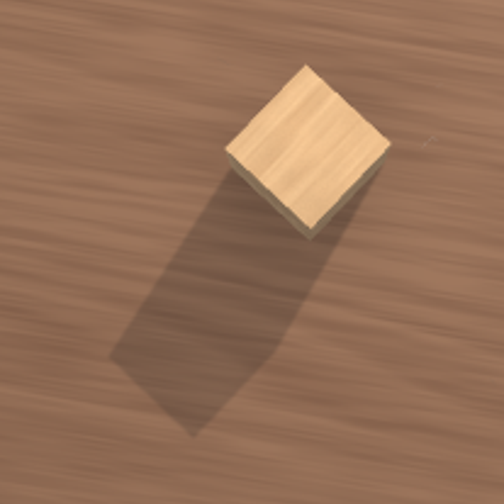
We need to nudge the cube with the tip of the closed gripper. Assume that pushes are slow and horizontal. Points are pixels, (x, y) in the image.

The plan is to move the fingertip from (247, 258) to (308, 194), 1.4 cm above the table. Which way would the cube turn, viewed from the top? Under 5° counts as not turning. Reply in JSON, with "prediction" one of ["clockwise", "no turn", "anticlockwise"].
{"prediction": "anticlockwise"}
